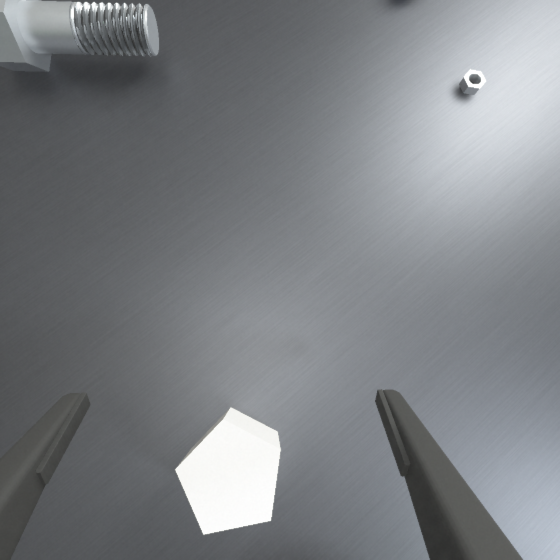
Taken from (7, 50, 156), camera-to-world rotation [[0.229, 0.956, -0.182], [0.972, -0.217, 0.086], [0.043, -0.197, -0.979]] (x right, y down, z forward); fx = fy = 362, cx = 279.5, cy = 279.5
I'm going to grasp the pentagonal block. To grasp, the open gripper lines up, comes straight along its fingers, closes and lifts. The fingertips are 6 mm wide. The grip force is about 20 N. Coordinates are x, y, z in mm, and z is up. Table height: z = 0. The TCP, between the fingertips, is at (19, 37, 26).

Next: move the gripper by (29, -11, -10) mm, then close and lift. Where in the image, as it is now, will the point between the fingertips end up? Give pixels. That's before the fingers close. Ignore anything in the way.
(222, 483)

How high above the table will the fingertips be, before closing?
15 mm

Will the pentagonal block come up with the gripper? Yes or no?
Yes

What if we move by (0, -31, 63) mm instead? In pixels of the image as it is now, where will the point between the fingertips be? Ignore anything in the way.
(19, 487)
